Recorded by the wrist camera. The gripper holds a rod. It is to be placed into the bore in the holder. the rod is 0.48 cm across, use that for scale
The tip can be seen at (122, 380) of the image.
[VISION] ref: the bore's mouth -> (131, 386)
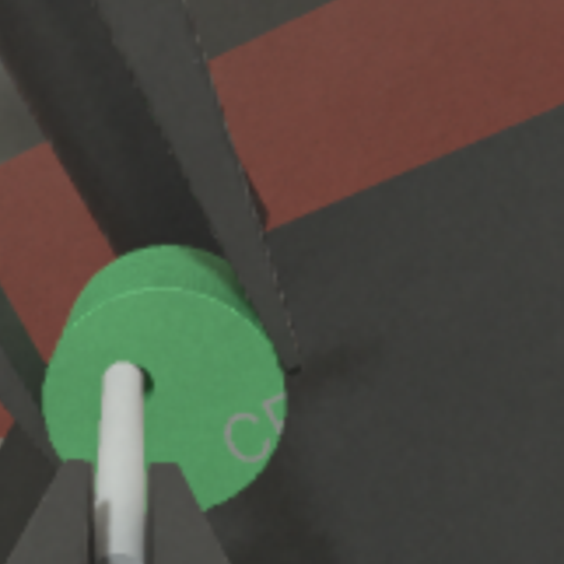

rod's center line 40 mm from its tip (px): (120, 517)
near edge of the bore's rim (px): (136, 365)
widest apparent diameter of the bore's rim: 46 px
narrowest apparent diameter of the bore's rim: 43 px
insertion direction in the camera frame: [0.01, -0.17, 0.99]
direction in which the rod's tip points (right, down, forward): [-0.05, -0.17, 0.98]
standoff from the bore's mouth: 2.49 cm
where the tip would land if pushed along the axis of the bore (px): (135, 324)
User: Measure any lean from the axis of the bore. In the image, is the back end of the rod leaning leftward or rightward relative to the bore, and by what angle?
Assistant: Rightward, 4°
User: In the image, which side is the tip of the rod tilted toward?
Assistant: Left
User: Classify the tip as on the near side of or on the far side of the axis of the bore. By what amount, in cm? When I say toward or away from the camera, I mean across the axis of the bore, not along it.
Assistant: near side, 0.91 cm
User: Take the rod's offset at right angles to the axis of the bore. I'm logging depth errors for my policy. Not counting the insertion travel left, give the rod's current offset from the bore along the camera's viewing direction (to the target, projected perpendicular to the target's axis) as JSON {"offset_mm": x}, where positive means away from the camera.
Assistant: {"offset_mm": -9.1}
